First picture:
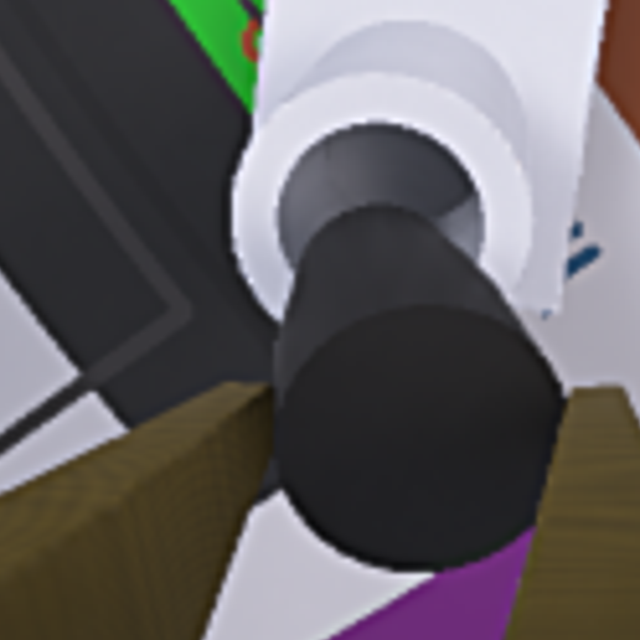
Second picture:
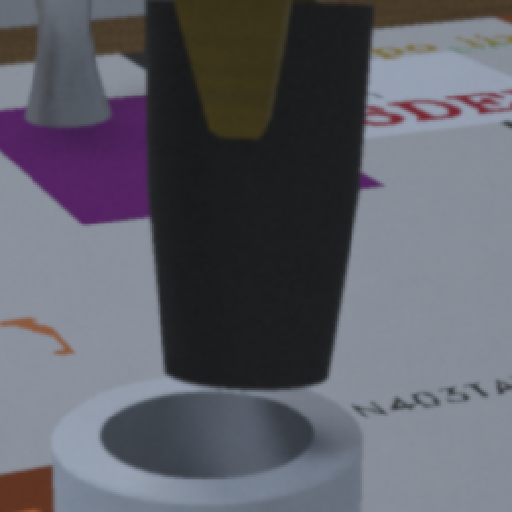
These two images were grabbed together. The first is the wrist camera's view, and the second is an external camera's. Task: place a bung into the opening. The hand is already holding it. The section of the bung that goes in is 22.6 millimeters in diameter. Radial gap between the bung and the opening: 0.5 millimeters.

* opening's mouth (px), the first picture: (380, 225)
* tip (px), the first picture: (378, 284)
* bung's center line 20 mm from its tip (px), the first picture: (398, 354)
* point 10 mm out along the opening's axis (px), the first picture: (371, 253)
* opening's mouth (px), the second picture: (207, 432)
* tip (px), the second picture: (246, 372)
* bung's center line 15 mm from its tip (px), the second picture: (251, 235)
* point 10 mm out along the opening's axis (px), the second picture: (206, 348)
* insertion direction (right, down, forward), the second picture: [0.01, 0.93, 0.38]
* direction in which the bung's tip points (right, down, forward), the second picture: [-0.03, 0.98, 0.21]
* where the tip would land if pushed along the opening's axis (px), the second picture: (246, 434)
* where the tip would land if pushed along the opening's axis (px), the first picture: (384, 262)

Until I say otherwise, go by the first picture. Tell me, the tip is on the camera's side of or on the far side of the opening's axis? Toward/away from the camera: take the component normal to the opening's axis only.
far side

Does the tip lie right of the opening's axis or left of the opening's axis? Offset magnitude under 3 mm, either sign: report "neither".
neither

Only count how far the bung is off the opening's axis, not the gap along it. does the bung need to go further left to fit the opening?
yes

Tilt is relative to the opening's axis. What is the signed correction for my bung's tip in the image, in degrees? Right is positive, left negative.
10°

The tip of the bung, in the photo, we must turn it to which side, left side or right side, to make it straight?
right
